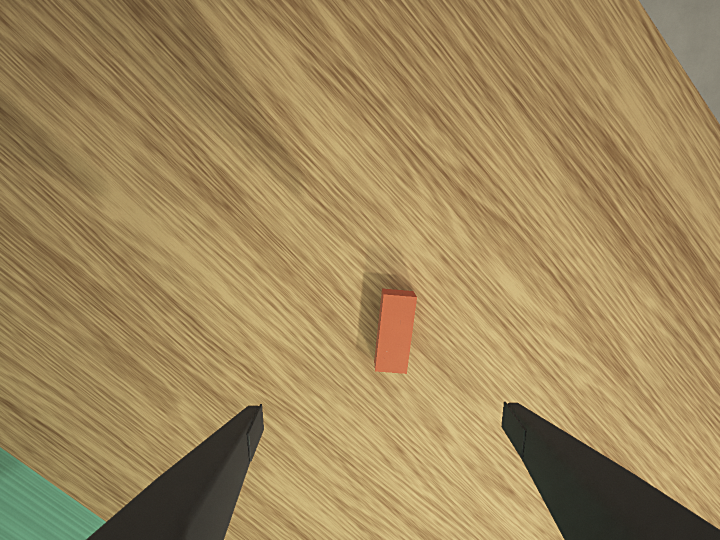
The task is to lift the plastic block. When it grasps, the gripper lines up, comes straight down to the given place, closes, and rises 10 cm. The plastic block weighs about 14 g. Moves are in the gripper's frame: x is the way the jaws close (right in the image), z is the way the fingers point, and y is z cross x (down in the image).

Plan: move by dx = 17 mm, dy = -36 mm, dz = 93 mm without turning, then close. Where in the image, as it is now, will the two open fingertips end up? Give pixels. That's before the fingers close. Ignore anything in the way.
(325, 273) and (471, 272)

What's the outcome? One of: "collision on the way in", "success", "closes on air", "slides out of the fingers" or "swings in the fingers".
closes on air

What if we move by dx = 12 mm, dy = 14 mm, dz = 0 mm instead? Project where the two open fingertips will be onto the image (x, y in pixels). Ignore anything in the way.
(295, 446) and (528, 443)

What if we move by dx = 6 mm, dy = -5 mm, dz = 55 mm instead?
(300, 344) and (470, 343)
